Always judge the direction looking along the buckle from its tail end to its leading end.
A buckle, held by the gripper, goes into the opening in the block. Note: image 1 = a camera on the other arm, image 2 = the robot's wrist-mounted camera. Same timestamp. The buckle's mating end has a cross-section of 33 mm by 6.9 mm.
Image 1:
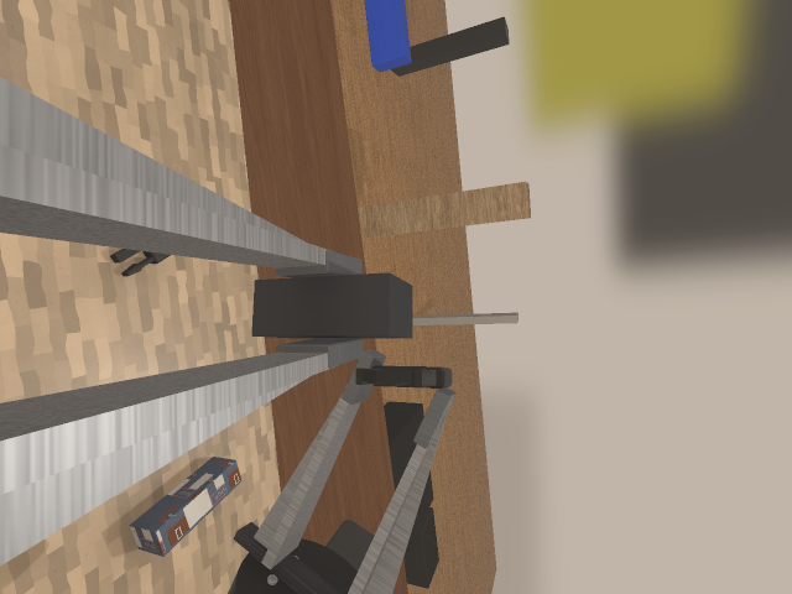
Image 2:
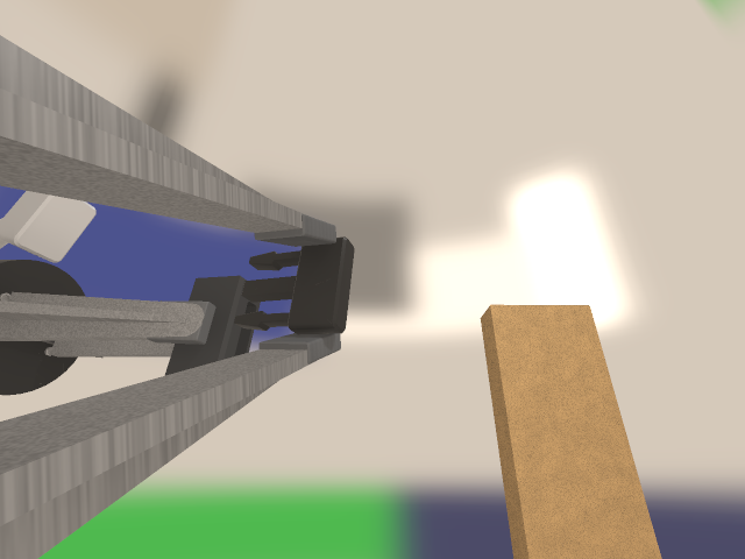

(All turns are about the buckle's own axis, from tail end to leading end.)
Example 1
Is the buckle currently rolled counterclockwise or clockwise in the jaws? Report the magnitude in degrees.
clockwise, 25°
